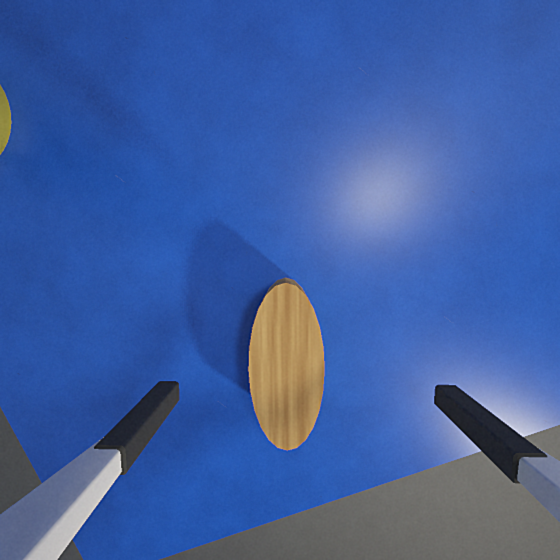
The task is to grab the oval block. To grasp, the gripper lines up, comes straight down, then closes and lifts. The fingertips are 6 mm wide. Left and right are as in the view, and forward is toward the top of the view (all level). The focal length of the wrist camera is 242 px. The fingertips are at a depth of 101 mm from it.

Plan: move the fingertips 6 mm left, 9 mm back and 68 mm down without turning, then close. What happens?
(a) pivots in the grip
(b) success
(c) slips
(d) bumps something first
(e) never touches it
e

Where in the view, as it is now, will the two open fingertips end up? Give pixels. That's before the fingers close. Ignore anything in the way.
(213, 349) and (364, 350)
